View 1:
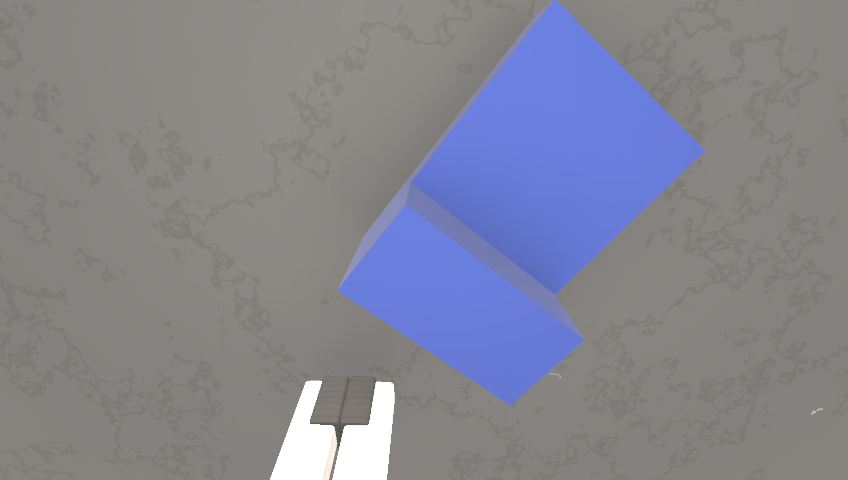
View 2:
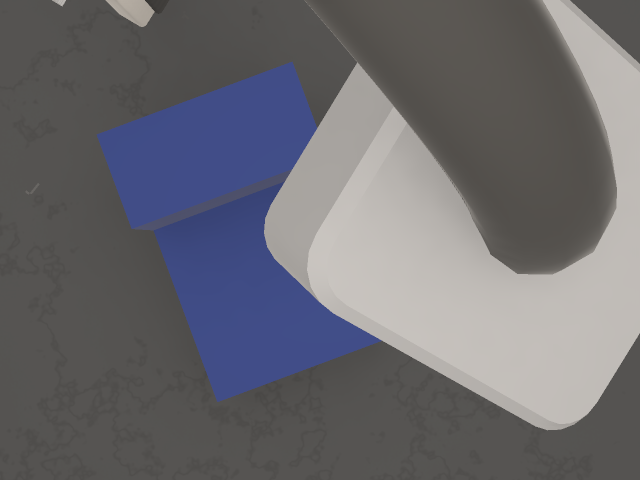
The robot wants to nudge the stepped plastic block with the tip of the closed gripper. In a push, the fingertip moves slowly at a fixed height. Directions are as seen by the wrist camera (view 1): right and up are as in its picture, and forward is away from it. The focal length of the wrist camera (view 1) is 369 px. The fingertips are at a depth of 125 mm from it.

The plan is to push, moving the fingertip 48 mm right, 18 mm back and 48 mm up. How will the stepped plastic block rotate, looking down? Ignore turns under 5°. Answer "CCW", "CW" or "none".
CCW

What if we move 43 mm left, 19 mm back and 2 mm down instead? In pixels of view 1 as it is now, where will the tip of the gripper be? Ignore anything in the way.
(186, 423)

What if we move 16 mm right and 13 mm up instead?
(399, 349)

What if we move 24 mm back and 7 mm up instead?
(334, 398)

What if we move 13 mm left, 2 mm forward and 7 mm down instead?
(313, 406)

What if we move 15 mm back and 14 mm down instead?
(341, 453)
